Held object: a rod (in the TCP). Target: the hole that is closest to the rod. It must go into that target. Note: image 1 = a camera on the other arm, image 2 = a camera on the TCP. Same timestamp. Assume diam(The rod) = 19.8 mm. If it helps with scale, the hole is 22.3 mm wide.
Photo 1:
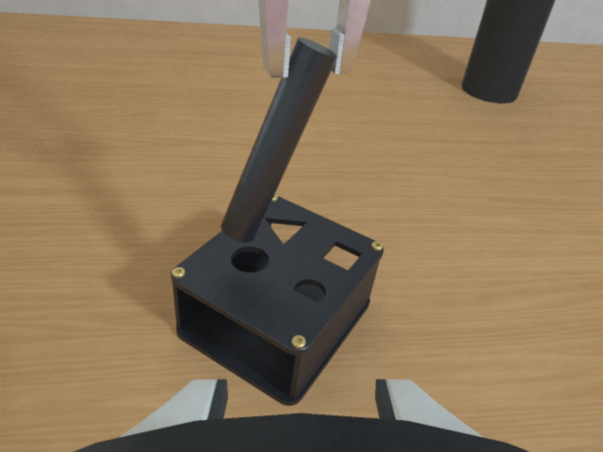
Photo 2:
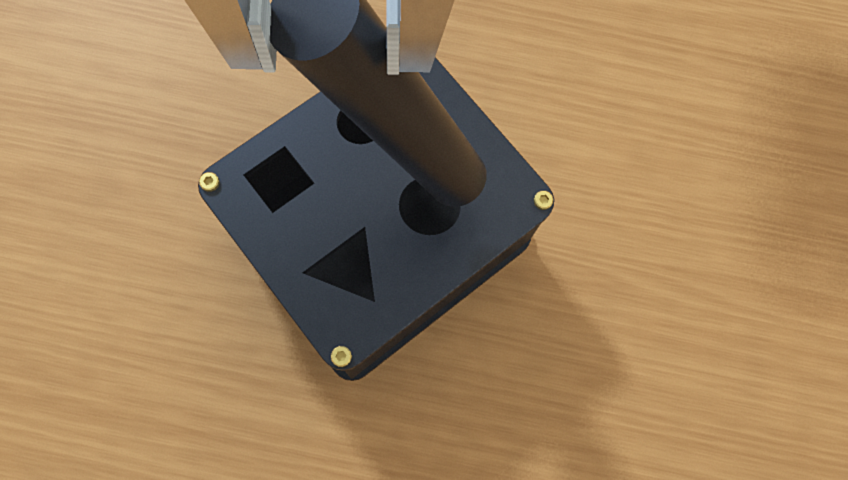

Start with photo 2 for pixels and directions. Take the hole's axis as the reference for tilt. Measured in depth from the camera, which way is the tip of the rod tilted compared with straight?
Away from the camera
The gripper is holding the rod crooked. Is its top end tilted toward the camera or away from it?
toward
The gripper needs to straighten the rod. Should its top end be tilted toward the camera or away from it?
away
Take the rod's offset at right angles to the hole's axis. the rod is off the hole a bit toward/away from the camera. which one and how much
away, 3 mm
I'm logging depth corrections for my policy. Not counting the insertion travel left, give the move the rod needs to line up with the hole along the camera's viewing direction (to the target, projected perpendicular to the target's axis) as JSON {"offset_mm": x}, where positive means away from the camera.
{"offset_mm": -3}
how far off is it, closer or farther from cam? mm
farther, 3 mm
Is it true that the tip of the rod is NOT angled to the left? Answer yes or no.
yes
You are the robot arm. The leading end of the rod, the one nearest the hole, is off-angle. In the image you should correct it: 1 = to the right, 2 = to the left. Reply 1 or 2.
2
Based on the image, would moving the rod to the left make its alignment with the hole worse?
No
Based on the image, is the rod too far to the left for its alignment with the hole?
No
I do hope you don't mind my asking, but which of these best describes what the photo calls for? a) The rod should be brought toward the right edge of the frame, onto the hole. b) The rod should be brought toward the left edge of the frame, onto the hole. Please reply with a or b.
b
